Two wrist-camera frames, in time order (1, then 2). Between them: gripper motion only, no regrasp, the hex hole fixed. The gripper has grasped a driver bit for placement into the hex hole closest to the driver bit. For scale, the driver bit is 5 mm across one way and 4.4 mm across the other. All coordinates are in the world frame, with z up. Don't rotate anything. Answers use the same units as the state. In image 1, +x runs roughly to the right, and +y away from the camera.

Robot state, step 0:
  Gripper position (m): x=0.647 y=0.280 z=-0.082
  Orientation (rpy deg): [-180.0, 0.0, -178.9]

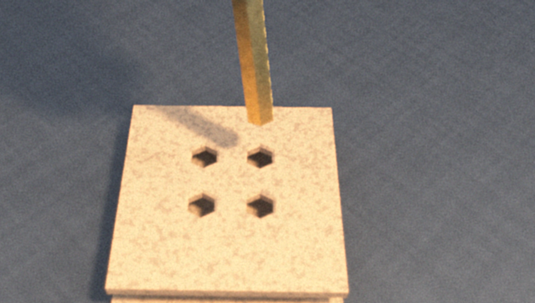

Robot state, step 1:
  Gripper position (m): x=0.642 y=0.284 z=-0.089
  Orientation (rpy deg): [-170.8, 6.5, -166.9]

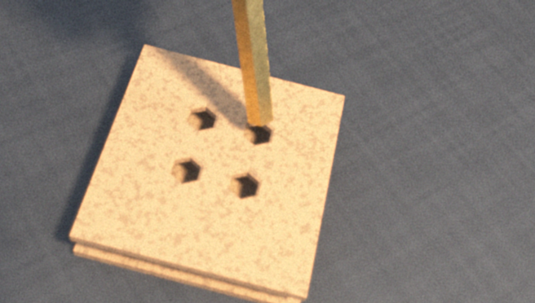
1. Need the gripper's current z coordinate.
-0.089
